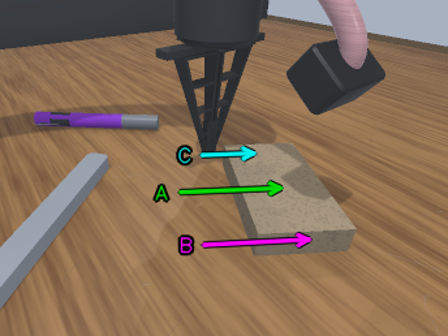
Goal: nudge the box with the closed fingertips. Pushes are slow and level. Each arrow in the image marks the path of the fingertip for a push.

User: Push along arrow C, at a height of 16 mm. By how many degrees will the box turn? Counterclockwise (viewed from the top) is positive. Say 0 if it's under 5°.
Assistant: -21
